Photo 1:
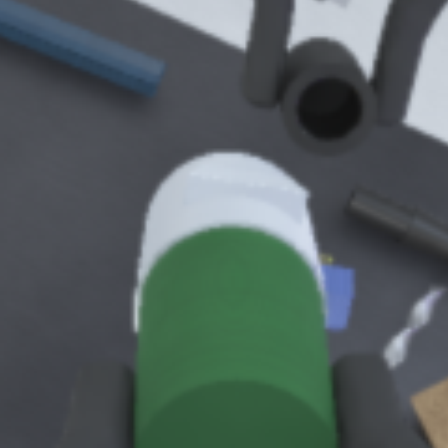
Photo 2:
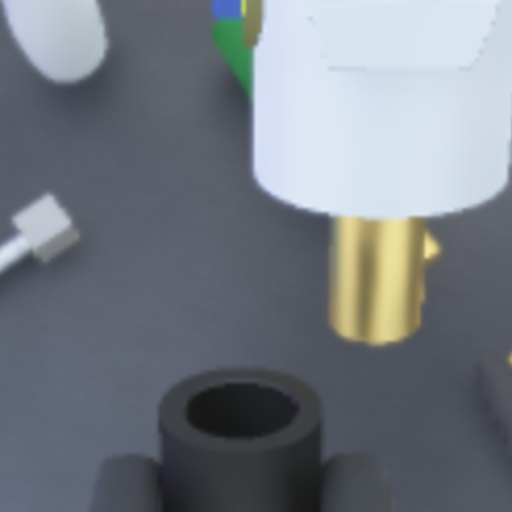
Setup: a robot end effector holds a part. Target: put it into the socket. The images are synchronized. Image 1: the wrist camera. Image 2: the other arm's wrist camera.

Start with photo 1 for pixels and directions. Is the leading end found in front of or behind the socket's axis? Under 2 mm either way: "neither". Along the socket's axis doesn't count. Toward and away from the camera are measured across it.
Behind

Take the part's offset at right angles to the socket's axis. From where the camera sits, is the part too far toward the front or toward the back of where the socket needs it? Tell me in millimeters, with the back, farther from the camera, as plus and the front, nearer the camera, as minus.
+12.4 mm

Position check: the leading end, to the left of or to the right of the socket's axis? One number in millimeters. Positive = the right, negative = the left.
-21.6

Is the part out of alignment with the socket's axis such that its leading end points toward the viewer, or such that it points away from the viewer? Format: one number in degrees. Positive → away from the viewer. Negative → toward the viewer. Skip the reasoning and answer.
0

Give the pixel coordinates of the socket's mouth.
[329, 110]

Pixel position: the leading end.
[226, 195]

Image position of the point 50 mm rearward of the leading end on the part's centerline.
[230, 303]

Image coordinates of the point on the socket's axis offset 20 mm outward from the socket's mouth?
[340, 140]

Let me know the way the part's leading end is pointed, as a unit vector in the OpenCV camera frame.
[0.02, -0.34, 0.94]

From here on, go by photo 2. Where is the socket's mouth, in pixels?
[240, 407]

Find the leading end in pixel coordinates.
[374, 322]

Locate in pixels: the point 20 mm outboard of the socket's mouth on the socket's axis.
[237, 235]

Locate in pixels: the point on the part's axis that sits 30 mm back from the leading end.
[383, 77]

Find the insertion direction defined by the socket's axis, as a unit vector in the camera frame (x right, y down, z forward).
[0.02, 0.89, 0.46]

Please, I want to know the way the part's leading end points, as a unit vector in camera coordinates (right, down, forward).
[0.02, 0.89, 0.46]

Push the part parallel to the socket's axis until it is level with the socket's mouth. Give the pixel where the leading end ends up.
[374, 323]

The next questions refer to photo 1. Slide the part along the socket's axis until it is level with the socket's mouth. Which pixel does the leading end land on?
[226, 195]
